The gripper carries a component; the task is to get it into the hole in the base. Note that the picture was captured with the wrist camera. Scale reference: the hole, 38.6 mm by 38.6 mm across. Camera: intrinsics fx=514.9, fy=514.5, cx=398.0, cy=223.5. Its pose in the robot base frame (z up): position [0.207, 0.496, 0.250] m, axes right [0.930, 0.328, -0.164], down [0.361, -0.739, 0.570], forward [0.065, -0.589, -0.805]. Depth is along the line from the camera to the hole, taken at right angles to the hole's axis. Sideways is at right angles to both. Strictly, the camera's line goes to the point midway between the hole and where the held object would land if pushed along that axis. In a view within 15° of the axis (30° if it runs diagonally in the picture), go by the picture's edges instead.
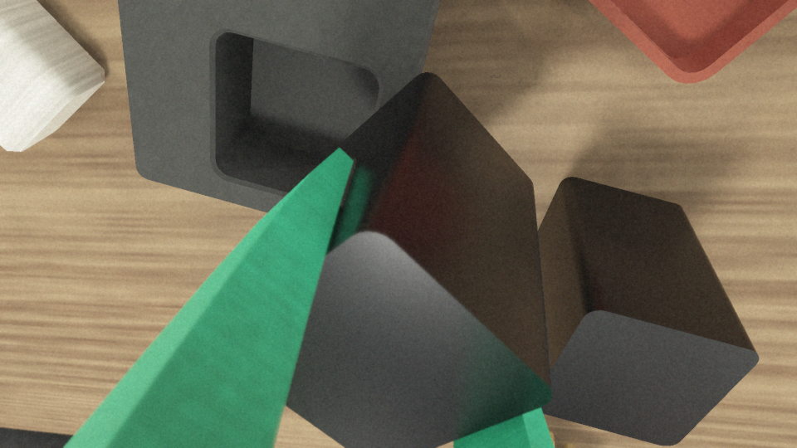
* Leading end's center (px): (423, 178)
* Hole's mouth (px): (289, 129)
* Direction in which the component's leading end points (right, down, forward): [0.16, -0.57, 0.81]
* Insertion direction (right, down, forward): [0.16, -0.57, 0.81]
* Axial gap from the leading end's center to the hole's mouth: 7.1 mm
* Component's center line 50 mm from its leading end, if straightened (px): (382, 342)
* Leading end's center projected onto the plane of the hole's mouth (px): (426, 164)
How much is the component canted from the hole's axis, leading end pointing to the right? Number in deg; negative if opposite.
0.0
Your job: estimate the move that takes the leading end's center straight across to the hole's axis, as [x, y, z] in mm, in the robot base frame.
[-34.0, -5.1, 0.0]
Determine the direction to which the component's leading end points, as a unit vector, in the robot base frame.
[0.00, 0.00, -1.00]
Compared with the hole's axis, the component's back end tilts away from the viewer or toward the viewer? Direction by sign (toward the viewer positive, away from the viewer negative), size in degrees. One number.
0.0
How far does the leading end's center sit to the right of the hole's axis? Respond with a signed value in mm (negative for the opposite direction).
33.1
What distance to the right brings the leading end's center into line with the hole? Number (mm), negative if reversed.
-33.1
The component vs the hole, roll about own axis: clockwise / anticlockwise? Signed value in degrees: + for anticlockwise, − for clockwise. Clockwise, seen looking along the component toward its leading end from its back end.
-33.5
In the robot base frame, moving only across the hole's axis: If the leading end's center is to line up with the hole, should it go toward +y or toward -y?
-y
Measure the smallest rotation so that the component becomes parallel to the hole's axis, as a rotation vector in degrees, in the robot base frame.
[0, 0, 0]
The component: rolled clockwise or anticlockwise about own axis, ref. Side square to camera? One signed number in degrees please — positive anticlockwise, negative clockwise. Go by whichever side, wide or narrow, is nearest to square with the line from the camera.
-35.1
